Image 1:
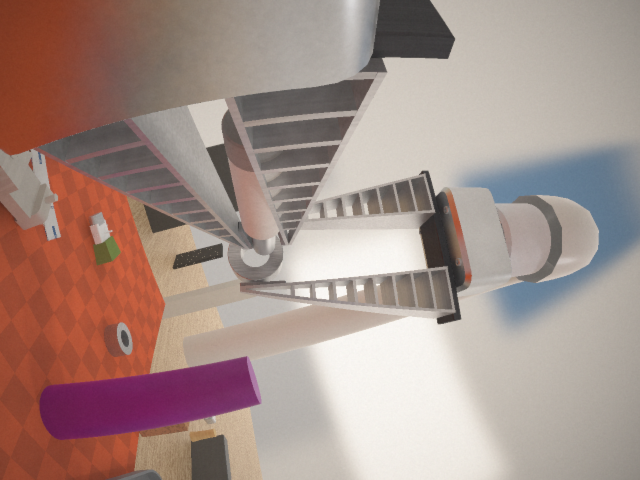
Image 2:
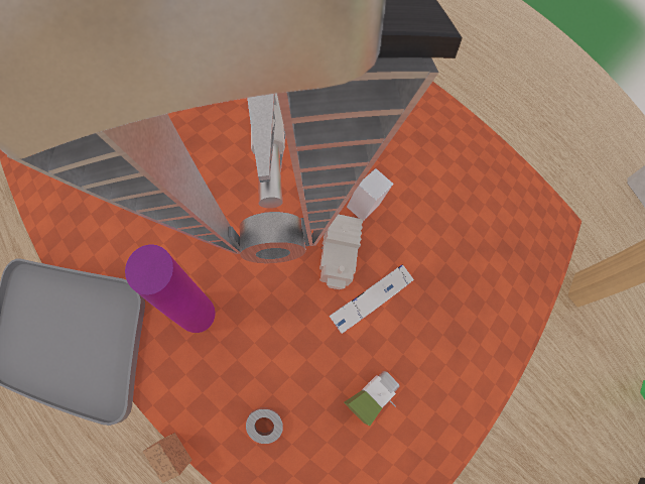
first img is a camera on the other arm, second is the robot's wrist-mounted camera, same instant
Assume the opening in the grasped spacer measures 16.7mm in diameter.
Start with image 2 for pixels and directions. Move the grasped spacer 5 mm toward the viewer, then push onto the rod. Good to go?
Yes. It's already straight, so go ahead.
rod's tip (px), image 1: (264, 244)
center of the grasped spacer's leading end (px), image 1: (255, 252)
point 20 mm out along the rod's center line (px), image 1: (264, 255)
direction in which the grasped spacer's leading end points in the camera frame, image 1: [0.11, -0.35, -0.93]
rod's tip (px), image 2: (270, 202)
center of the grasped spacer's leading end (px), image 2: (271, 225)
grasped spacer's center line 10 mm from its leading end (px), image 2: (272, 244)
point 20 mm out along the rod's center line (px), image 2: (273, 240)
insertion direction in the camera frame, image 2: [-0.10, -0.93, 0.35]
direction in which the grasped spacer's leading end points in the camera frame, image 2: [-0.10, -0.93, 0.35]
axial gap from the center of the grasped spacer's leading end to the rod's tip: 10 mm
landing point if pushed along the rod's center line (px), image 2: (270, 207)
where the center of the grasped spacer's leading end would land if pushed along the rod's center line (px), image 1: (254, 247)
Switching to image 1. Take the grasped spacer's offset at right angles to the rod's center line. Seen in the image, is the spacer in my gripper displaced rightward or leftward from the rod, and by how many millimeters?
Leftward, 5 mm
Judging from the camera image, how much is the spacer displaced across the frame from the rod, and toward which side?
5 mm toward the left
